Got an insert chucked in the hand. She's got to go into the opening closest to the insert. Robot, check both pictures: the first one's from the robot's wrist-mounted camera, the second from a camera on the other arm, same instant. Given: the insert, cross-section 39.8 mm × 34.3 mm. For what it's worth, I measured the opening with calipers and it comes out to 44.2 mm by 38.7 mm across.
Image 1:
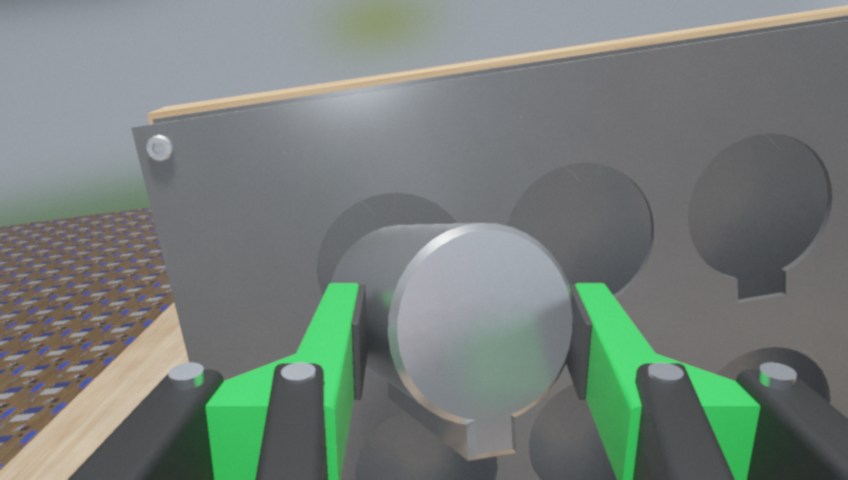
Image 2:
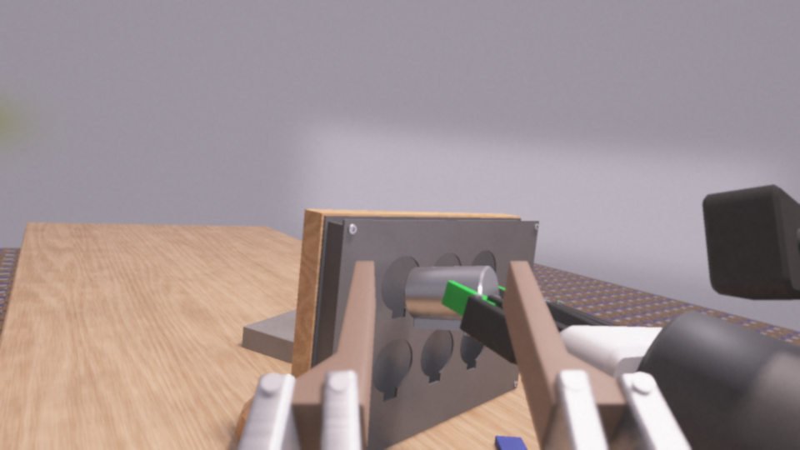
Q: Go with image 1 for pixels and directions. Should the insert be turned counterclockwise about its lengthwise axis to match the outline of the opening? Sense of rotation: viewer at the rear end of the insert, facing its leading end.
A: Yes
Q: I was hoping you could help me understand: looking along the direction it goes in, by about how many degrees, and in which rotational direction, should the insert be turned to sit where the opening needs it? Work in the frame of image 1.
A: 8° counterclockwise
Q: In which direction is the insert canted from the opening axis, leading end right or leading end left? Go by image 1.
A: Left
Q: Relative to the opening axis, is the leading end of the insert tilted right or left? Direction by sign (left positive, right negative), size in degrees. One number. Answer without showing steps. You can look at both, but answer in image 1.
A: +15
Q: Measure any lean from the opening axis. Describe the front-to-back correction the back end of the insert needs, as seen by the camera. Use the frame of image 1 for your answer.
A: Leaning away from the camera
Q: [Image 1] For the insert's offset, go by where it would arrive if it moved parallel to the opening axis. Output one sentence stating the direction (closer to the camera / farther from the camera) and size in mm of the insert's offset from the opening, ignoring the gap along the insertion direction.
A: The insert is 3.1 mm farther from the camera.
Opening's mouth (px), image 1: (394, 268)
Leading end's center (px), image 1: (400, 298)
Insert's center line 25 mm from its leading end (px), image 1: (435, 309)
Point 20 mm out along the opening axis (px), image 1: (400, 294)
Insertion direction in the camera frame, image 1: [-0.10, -0.26, 0.96]
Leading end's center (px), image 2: (416, 293)
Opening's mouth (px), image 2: (402, 283)
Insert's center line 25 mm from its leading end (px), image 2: (450, 293)
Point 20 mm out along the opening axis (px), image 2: (423, 290)
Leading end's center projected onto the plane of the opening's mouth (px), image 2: (401, 288)
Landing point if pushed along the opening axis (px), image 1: (396, 280)
